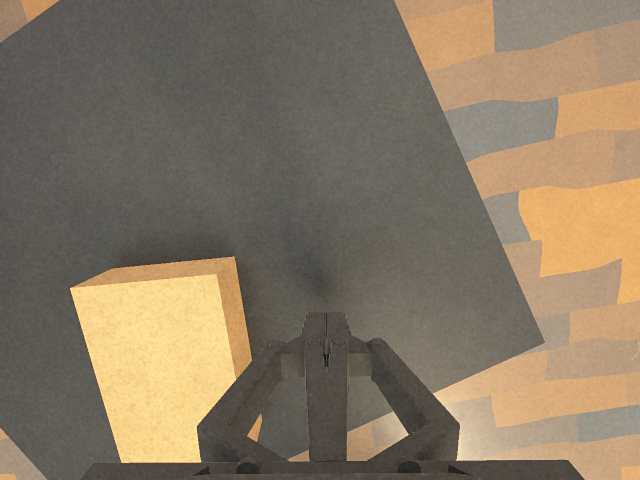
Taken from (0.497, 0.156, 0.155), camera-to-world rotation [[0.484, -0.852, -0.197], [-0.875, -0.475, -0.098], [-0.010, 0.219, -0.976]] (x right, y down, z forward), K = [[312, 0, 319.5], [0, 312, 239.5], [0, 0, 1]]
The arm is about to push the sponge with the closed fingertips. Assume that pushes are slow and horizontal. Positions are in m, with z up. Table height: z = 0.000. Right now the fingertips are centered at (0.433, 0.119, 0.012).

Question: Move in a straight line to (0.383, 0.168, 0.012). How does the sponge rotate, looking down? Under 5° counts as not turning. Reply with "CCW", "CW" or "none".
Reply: none

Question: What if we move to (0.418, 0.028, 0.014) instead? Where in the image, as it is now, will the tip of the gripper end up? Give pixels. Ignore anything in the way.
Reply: (462, 424)

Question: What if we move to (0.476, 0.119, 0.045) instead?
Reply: (382, 271)

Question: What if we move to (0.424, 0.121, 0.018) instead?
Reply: (312, 341)

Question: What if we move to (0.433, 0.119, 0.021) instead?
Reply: (325, 330)
